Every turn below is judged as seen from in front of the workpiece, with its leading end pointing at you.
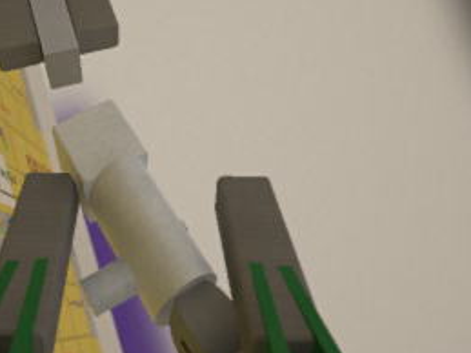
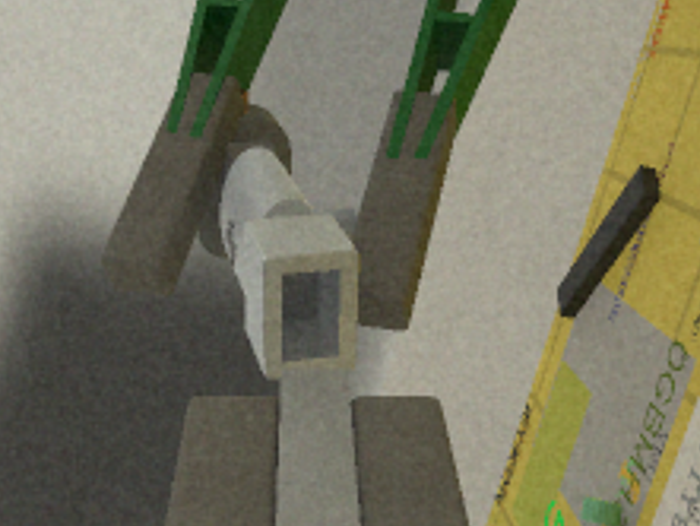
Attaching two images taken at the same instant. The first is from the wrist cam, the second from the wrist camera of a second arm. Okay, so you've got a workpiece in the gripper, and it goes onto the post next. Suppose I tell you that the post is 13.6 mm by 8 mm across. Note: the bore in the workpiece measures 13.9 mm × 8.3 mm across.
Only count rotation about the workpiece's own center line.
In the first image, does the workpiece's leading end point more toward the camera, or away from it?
Away
